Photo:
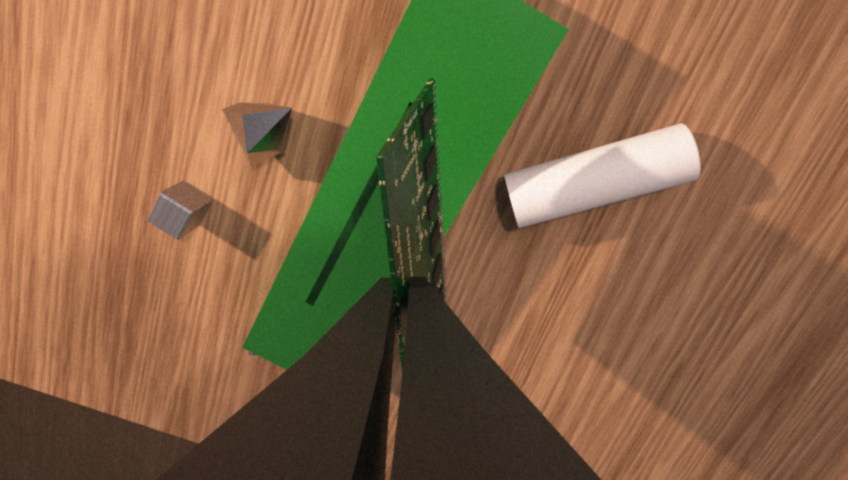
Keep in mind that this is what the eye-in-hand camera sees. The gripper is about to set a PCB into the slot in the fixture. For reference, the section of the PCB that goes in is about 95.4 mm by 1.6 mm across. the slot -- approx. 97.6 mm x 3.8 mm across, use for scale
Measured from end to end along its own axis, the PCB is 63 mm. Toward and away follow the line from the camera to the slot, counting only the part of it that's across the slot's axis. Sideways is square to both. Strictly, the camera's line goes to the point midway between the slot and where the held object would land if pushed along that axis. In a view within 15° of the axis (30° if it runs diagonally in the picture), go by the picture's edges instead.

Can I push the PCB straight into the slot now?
No. Swing the PCB's rear end 14 degrees closer to the camera, pivoting on its leading end. Twist it 31 degrees clockwise, as seen from its rear end. Move the PCB 28.4 mm left and 20.6 mm farther from the camera. Then slide it straight in.

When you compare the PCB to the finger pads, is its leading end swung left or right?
right
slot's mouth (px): (357, 211)
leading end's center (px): (439, 208)
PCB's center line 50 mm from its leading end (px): (408, 289)
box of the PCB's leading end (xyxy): [430, 85, 447, 304]
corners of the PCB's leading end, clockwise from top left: (430, 85), (435, 85), (447, 304), (443, 304)
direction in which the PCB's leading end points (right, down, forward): [0.21, -0.54, 0.82]
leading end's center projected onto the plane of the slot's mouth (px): (442, 195)
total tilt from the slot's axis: 14 degrees
